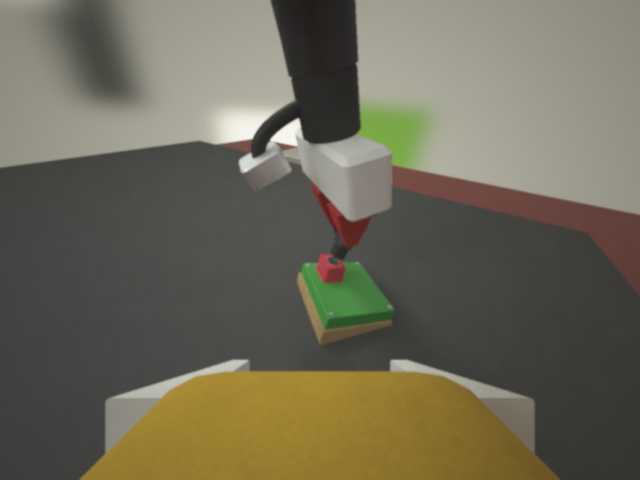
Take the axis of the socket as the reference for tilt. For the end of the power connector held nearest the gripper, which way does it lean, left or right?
right
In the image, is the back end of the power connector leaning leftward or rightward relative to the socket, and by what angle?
Rightward, 10°
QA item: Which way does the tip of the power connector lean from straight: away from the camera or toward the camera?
The tip leans 12° toward the camera.
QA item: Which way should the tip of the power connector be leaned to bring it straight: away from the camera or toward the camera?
The tip should be leaned 12° away from the camera.
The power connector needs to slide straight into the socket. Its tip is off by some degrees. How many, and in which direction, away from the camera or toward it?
12 degrees, toward the camera.
